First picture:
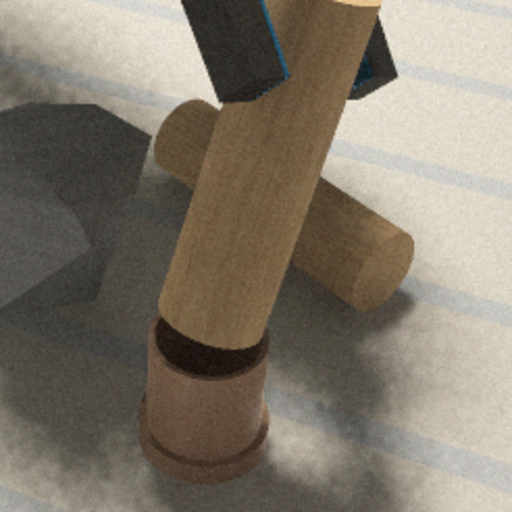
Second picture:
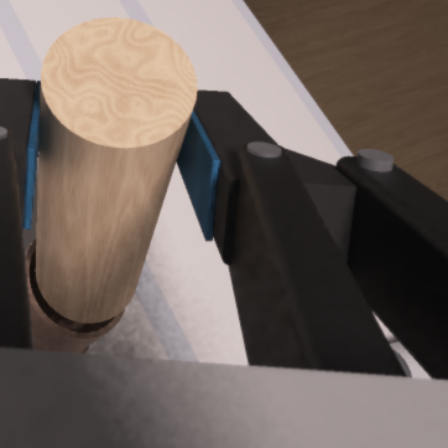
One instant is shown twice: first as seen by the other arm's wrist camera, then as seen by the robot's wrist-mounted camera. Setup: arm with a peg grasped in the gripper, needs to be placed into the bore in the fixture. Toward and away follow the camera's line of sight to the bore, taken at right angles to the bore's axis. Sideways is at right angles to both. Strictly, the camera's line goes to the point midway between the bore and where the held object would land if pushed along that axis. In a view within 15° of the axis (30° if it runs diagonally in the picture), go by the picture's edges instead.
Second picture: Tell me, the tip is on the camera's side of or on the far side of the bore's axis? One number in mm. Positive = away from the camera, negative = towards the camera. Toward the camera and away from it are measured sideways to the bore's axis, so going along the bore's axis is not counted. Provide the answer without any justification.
0.2
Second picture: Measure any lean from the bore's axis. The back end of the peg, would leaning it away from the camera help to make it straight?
Yes
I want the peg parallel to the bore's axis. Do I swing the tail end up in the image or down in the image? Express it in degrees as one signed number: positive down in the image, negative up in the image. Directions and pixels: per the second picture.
13
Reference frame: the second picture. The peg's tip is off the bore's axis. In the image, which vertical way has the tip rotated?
Down
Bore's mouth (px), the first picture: x=209, y=336
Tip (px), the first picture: x=210, y=317
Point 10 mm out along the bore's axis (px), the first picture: x=211, y=304
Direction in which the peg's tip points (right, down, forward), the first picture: [-0.27, 0.90, 0.34]
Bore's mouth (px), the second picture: x=76, y=279
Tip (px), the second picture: x=86, y=269
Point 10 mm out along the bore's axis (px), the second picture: x=92, y=264
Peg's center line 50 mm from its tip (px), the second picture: x=102, y=176
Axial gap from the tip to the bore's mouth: 6.2 mm
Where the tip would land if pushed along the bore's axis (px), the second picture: x=77, y=278
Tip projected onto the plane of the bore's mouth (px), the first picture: x=209, y=336
